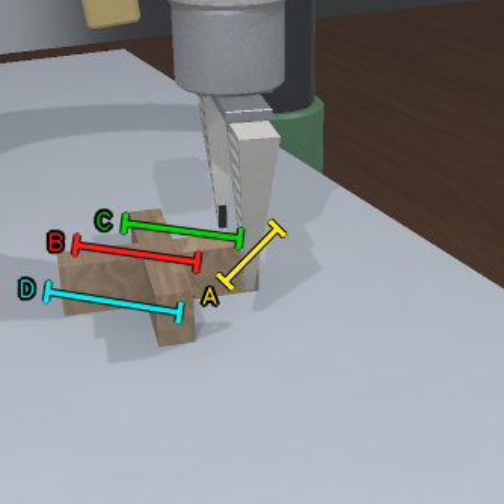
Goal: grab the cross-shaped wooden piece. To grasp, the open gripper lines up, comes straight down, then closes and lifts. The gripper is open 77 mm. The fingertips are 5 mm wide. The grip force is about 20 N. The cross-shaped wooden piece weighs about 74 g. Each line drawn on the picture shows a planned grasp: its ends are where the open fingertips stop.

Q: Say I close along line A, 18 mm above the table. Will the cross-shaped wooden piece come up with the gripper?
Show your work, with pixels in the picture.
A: Open fingertips: (225, 281) and (277, 228)
Way in: clear.
The fingers overlap it by 13 mm from their tips.
They meet a corner or a slope.
That's too steep for friction to hold.
Answer: No.
